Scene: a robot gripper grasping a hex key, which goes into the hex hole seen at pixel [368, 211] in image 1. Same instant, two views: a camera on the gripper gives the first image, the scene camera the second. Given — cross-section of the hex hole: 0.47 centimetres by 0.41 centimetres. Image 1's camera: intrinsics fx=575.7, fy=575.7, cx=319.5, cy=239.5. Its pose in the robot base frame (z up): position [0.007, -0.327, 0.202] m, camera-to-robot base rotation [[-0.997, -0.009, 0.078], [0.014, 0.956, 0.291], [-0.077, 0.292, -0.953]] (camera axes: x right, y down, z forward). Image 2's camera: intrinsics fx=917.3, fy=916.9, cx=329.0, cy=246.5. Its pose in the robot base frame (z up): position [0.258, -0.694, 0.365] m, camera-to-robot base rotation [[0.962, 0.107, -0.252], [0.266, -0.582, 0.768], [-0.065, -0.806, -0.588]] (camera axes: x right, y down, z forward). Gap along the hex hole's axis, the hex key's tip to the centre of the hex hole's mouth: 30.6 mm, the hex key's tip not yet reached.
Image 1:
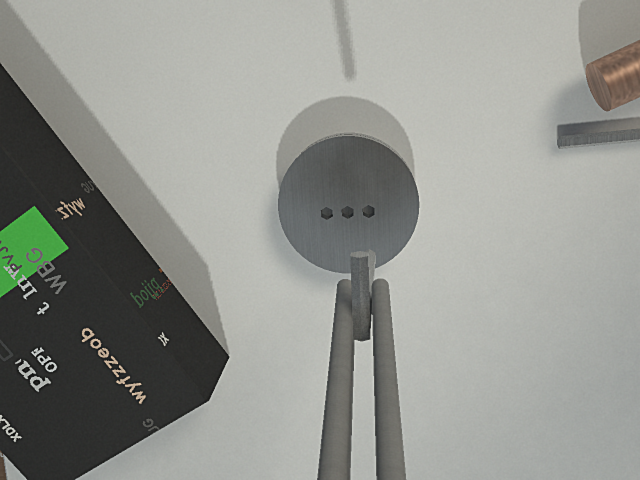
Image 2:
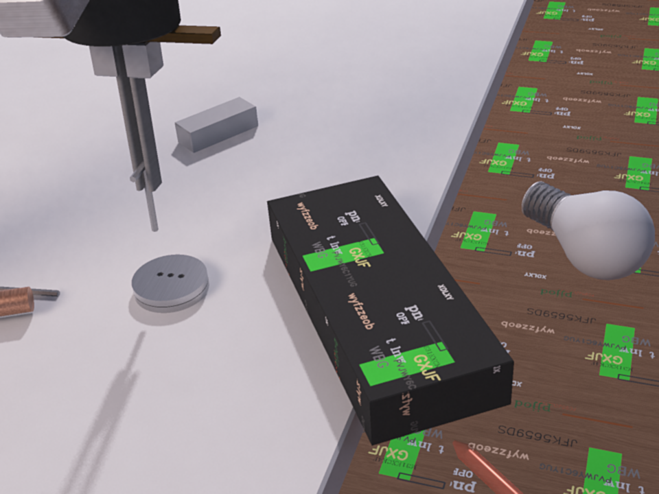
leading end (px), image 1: (369, 255)
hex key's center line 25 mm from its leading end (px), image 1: (365, 287)
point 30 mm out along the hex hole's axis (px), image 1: (369, 236)
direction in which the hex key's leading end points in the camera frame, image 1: [0.11, -0.30, 0.95]
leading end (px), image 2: (155, 230)
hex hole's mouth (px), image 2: (160, 274)
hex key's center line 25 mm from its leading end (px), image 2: (149, 197)
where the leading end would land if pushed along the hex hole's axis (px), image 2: (163, 268)
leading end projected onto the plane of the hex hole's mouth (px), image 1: (368, 227)

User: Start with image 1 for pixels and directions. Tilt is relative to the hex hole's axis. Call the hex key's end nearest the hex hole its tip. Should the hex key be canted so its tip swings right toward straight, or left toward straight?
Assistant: Left

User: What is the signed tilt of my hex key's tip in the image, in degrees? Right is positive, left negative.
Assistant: 2°

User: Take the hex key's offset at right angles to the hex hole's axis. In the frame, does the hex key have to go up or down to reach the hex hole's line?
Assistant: It has to go up in the frame.

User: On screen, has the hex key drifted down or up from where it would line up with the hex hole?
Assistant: Down

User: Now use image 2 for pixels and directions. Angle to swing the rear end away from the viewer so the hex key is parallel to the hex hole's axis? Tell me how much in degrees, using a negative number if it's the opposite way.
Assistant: 1
